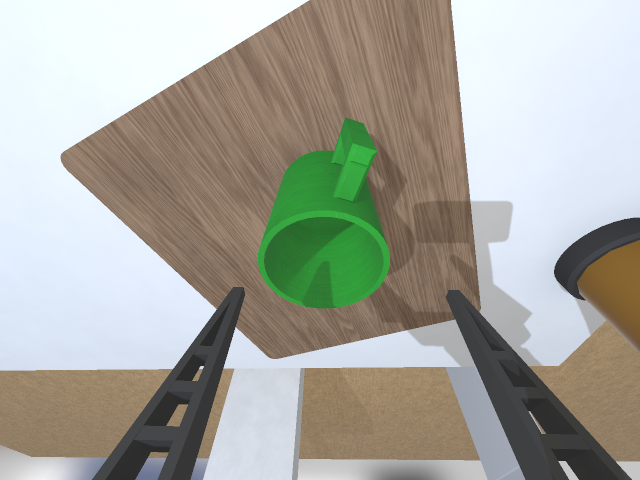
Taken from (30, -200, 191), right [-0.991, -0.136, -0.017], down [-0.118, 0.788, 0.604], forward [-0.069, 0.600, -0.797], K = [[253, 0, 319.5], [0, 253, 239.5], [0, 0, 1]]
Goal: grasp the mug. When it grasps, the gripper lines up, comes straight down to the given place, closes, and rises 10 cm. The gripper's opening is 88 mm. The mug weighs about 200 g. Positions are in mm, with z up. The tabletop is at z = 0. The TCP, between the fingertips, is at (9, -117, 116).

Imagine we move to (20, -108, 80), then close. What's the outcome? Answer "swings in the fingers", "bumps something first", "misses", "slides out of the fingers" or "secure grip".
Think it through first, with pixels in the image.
Open fingertips: (241, 250) and (396, 252)
Their height above the table: 80 mm
Way in: clear.
The fingers overlap it by 8 mm from their tips.
Width at the pads: 71 mm
Once gripped, the pads press on it head-on.
Weight: about 200 g
Center of mass: (326, 211), 12 mm horizontally from the middle of where it's gripped
The pads can hold that.
Answer: secure grip

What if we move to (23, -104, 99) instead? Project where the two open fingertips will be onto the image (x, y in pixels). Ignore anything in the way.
(226, 279) and (396, 281)

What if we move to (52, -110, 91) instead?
(173, 254) and (342, 256)

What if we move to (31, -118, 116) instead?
(192, 283) and (398, 286)

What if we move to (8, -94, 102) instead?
(254, 298) and (419, 300)
